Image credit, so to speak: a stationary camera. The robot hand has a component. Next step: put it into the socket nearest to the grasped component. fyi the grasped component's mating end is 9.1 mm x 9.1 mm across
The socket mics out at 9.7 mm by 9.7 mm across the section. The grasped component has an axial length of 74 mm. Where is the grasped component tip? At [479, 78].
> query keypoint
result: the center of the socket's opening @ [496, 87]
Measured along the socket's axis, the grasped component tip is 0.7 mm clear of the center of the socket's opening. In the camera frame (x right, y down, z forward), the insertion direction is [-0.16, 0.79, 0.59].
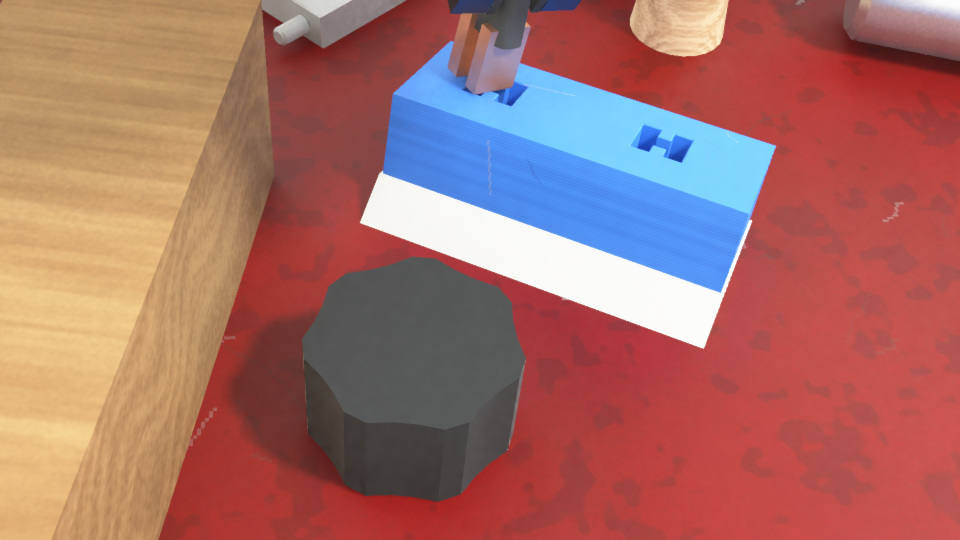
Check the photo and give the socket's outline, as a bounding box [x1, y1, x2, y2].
[463, 72, 528, 104]

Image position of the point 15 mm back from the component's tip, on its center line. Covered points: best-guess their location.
[499, 9]

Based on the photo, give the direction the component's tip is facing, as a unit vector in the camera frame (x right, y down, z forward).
[-0.24, 0.73, 0.64]

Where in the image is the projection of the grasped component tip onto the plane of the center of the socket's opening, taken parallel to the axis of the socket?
[478, 81]

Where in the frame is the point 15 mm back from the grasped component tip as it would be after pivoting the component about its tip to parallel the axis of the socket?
[492, 4]

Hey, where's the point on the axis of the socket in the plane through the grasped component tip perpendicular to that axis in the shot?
[496, 84]

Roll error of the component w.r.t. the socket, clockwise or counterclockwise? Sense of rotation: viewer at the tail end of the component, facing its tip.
Clockwise

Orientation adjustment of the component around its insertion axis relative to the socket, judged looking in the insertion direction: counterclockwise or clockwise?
counterclockwise

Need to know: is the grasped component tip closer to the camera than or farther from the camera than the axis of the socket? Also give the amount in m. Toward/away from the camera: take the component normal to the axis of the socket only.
Farther, 0.0011 m

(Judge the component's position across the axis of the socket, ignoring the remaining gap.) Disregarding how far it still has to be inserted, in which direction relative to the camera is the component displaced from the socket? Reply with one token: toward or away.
away

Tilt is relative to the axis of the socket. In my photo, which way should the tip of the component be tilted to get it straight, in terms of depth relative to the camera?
Toward the camera

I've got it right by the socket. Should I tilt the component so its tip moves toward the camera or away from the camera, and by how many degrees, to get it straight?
Tip toward the camera, 4°

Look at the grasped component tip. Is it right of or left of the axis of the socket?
Left

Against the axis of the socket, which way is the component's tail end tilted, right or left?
Right
